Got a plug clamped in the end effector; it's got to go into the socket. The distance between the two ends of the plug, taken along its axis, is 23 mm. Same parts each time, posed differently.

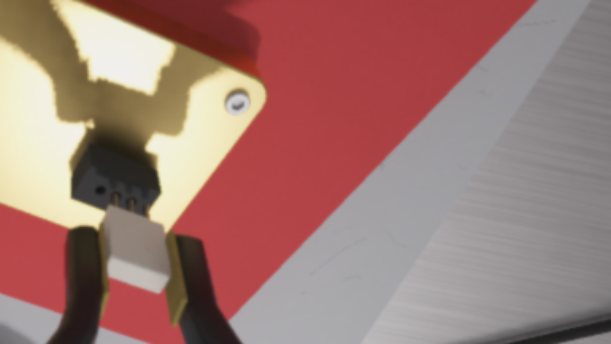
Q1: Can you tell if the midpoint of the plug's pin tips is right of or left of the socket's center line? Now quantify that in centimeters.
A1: 0.28 cm right
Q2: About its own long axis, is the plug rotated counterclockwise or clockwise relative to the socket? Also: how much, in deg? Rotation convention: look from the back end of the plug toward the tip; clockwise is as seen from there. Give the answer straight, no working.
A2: 3 degrees counterclockwise
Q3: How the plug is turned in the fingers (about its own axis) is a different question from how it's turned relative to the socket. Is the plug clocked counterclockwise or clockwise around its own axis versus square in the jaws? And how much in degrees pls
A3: 14 degrees clockwise
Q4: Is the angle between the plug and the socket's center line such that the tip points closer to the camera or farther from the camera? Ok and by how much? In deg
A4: 3 degrees farther
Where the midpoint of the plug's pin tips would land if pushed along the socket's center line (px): (129, 195)
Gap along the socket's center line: 0.22 cm

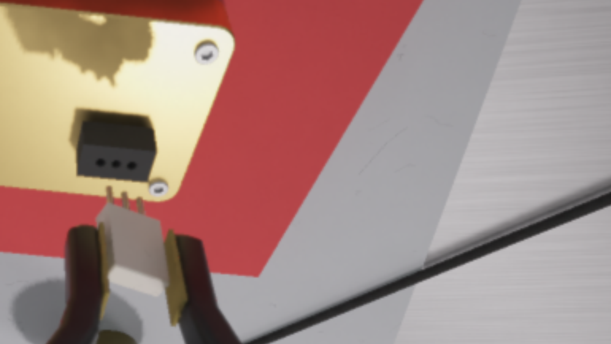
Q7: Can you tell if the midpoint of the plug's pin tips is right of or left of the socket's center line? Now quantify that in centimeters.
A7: 0.11 cm right
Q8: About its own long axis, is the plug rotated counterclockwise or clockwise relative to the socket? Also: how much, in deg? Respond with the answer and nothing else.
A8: 19 degrees clockwise
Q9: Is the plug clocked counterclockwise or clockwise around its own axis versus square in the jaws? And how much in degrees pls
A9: 19 degrees clockwise
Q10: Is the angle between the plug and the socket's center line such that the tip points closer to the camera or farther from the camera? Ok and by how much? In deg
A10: 1 degree farther
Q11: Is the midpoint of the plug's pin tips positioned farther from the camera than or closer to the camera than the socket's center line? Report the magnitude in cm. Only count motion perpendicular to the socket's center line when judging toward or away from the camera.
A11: 0.54 cm closer
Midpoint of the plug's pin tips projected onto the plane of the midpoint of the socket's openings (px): (119, 144)
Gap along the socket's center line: 1.51 cm

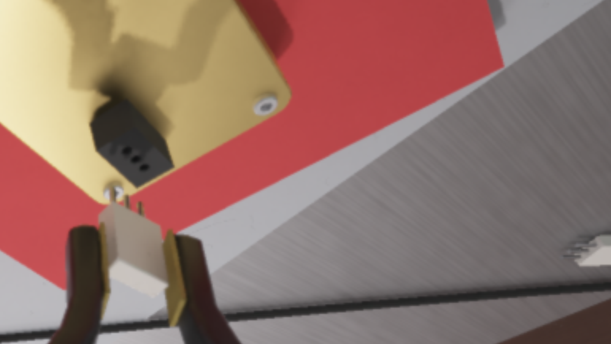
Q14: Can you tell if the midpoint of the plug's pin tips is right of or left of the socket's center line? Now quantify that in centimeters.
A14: 0.38 cm left
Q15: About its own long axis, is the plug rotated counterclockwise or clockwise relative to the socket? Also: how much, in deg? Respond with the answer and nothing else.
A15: 19 degrees counterclockwise
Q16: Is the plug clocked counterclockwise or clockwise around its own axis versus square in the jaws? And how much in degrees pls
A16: 26 degrees clockwise
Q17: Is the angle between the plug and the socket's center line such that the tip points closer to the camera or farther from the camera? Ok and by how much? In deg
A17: 12 degrees farther
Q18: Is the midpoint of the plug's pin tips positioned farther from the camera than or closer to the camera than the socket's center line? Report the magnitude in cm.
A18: 0.14 cm farther
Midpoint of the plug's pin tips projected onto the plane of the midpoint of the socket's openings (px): (118, 169)
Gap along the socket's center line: 0.75 cm

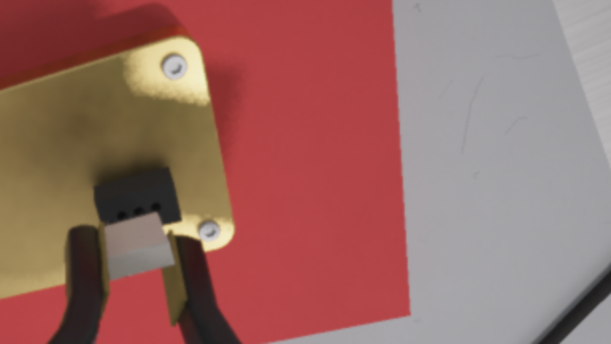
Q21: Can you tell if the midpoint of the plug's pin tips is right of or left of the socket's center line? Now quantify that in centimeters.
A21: 0.25 cm left
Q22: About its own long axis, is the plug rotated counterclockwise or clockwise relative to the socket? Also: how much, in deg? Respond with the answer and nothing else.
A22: 0 degrees
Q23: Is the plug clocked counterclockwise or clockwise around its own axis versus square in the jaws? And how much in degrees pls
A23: 24 degrees counterclockwise
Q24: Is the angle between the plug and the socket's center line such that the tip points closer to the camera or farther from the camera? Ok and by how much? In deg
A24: 7 degrees farther
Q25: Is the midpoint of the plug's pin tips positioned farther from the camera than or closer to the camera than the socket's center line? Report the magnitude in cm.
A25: 0.04 cm farther
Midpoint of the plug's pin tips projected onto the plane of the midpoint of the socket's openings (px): (126, 216)
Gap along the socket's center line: 0.11 cm

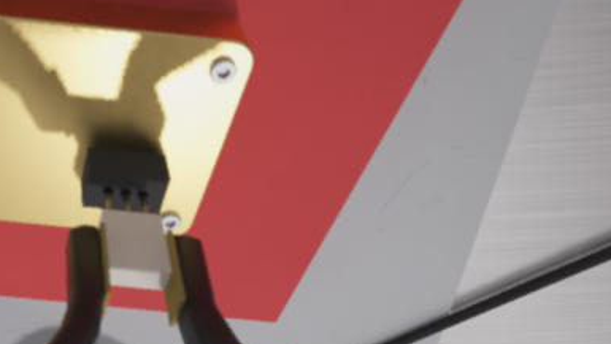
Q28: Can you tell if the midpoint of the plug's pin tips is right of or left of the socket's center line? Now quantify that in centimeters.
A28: 0.00 cm
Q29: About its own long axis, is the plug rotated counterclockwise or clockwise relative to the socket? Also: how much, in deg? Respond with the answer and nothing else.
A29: 0 degrees
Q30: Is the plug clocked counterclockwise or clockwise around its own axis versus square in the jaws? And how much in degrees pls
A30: 0 degrees
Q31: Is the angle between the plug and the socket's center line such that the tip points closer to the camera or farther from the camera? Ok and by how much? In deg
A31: 0 degrees
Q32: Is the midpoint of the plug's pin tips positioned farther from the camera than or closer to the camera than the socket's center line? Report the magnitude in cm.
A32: 0.00 cm
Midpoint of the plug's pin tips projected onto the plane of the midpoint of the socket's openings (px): (125, 193)
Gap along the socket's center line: 0.10 cm

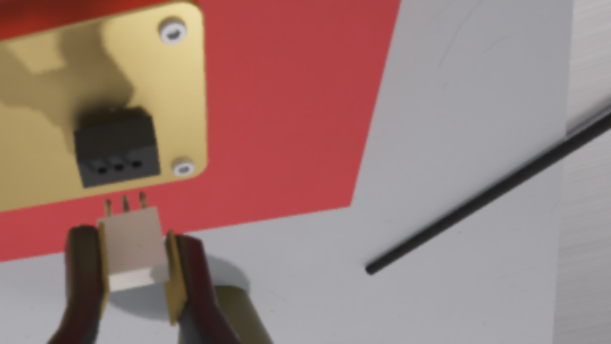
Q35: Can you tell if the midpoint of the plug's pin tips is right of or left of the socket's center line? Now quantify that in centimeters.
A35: 0.03 cm right
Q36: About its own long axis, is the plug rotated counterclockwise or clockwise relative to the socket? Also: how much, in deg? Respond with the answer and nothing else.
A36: 3 degrees counterclockwise
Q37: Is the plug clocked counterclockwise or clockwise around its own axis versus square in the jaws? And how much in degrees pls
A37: 23 degrees counterclockwise
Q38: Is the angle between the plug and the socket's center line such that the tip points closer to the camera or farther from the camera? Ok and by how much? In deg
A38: 14 degrees farther
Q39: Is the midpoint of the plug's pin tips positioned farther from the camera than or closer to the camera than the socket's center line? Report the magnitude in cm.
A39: 0.22 cm farther
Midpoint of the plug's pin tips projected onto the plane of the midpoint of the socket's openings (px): (121, 174)
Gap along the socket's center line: 0.62 cm
